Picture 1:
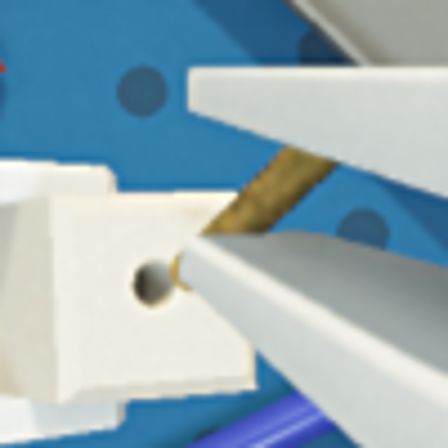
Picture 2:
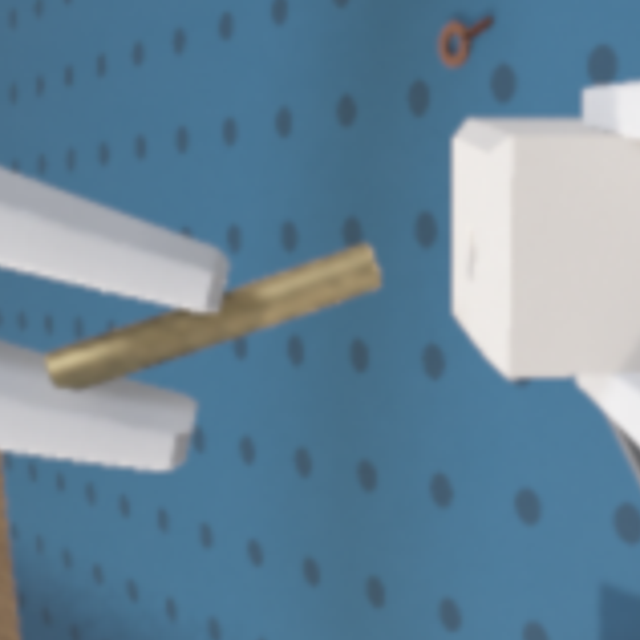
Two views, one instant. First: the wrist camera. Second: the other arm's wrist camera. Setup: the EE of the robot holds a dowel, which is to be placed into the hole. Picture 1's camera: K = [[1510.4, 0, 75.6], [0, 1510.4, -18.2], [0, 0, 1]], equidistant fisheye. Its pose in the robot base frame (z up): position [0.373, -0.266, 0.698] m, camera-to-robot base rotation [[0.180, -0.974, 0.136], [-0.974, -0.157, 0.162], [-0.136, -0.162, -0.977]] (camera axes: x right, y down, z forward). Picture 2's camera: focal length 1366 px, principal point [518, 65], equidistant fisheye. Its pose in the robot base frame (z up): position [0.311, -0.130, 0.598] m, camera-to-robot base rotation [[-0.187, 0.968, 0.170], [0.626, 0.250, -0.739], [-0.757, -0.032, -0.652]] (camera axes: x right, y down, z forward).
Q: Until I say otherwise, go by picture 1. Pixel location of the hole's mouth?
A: [156, 285]

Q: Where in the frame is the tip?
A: [189, 273]

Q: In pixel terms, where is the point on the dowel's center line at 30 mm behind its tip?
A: [288, 178]

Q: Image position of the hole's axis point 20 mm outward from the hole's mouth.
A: [224, 281]

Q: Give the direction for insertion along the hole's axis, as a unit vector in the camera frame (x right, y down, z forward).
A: [-0.36, 0.20, 0.91]

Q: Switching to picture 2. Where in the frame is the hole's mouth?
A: [470, 252]

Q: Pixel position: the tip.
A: [375, 264]

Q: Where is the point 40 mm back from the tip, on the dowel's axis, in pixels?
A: [65, 371]

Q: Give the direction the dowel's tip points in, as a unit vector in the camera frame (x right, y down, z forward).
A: [0.93, -0.32, 0.21]

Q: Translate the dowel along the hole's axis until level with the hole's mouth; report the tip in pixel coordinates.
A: [470, 263]

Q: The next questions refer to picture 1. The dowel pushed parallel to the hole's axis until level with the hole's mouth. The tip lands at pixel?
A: [151, 276]

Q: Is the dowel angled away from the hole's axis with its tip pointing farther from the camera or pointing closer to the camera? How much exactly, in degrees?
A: Farther, 2°

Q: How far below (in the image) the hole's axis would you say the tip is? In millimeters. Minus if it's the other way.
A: -1.3

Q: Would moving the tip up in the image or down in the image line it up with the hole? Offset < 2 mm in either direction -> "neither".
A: neither

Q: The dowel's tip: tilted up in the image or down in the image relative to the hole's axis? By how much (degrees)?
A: Down, 19°

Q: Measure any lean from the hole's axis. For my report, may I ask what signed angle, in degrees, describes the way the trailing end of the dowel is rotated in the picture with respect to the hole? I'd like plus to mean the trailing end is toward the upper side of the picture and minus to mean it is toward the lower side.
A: +19°
